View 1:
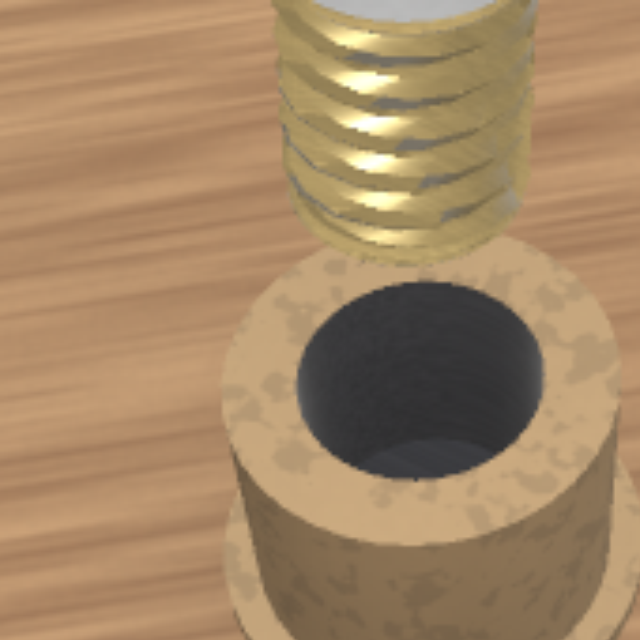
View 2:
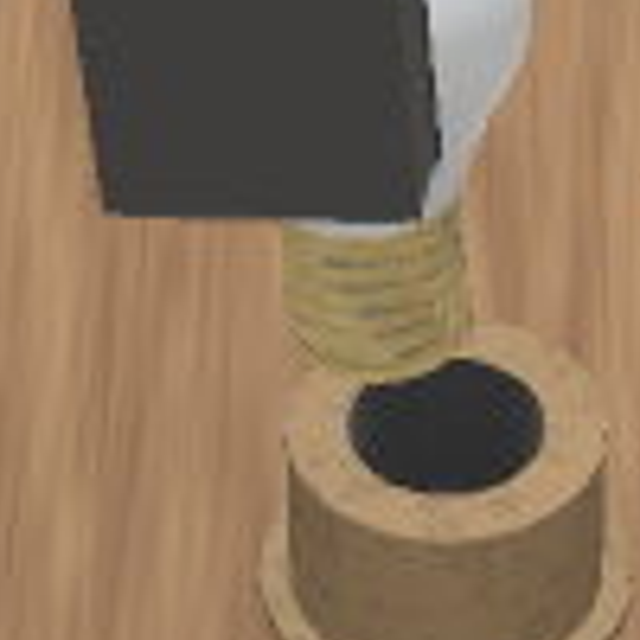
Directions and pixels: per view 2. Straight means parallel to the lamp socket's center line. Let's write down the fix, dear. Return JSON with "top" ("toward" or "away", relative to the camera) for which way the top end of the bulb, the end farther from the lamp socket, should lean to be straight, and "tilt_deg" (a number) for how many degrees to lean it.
{"top": "toward", "tilt_deg": 4}

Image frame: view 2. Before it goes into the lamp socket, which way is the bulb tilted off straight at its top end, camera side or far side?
Far side

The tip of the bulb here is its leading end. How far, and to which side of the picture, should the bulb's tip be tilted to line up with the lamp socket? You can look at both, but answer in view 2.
5° to the left

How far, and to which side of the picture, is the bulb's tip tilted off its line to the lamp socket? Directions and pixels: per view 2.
5° to the right

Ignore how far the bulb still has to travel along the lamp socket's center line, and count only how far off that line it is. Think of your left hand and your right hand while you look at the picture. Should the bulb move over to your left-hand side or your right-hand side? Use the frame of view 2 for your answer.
It should move over to the right-hand side.

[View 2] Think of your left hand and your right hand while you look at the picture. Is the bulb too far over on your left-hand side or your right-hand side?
It's too far over on the left-hand side.

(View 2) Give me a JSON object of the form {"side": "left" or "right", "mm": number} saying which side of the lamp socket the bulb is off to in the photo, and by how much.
{"side": "left", "mm": 4.1}
